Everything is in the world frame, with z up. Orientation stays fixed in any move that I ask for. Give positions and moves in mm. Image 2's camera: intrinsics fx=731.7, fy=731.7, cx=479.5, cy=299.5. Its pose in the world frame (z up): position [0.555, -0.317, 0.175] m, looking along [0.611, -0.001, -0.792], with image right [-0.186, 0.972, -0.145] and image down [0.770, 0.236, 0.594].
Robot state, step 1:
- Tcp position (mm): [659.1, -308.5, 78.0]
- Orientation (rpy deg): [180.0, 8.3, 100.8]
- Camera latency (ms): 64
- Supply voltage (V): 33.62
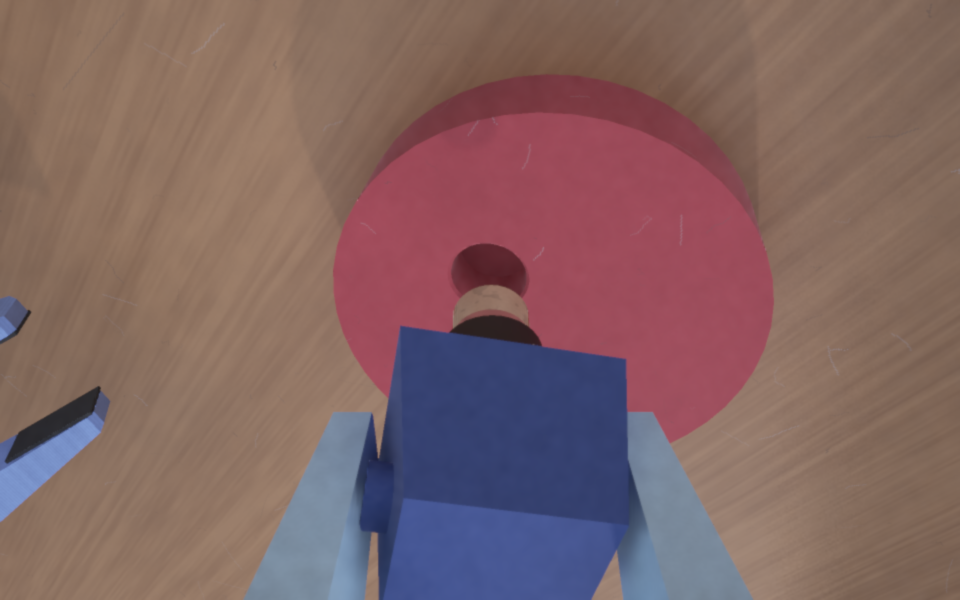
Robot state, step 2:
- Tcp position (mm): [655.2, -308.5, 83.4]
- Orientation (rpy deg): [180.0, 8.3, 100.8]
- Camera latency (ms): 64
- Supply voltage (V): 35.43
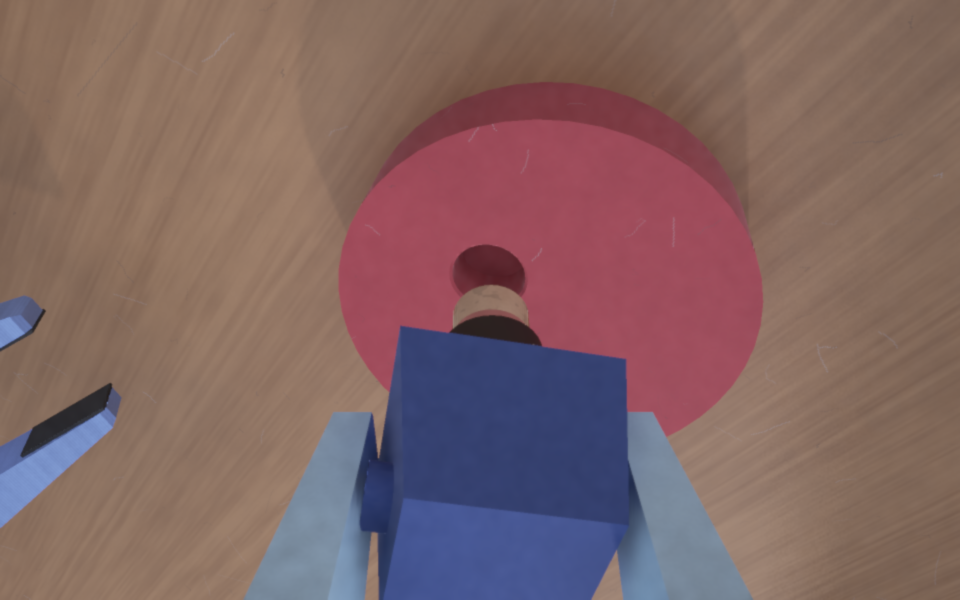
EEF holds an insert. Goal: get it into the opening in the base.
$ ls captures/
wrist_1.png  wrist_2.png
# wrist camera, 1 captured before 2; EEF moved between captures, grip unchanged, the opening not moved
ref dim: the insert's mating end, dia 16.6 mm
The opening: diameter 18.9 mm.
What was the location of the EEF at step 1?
[659.1, -308.5, 78.0]

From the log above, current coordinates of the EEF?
[655.2, -308.5, 83.4]

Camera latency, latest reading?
64 ms
